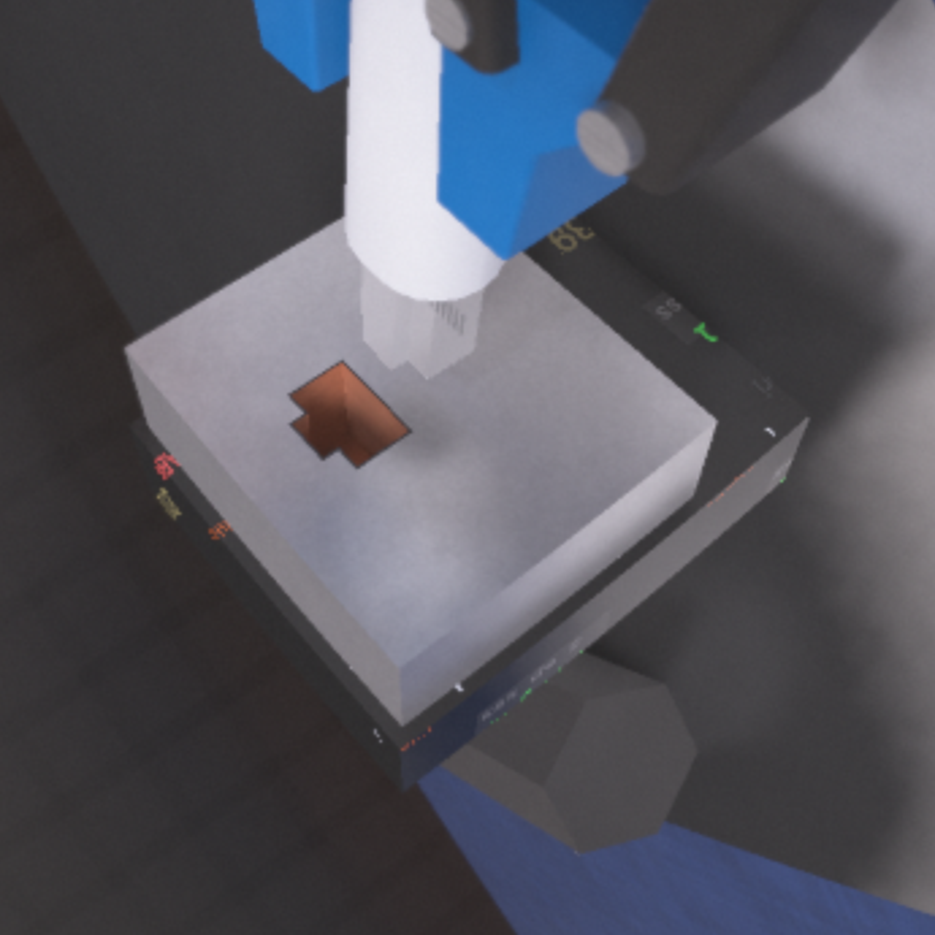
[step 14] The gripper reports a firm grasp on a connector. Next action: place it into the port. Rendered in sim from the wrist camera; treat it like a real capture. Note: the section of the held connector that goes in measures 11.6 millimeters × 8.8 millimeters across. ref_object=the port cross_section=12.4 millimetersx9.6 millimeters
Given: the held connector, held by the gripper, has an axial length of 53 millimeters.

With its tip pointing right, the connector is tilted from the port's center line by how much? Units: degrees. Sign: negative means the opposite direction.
-4
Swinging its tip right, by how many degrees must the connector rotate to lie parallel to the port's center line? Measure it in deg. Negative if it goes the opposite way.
4
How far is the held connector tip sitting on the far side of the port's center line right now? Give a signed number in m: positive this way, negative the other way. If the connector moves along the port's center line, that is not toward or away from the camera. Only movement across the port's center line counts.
0.004
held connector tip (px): (416, 332)
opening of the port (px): (349, 413)
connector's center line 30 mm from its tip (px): (435, 132)
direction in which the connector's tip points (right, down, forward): [-0.07, 0.65, 0.76]
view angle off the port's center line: 34°
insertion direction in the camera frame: [0.00, 0.65, 0.76]
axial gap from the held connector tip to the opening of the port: 0.009 m
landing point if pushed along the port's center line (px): (417, 382)
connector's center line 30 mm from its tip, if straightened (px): (413, 132)
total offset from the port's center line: 0.009 m
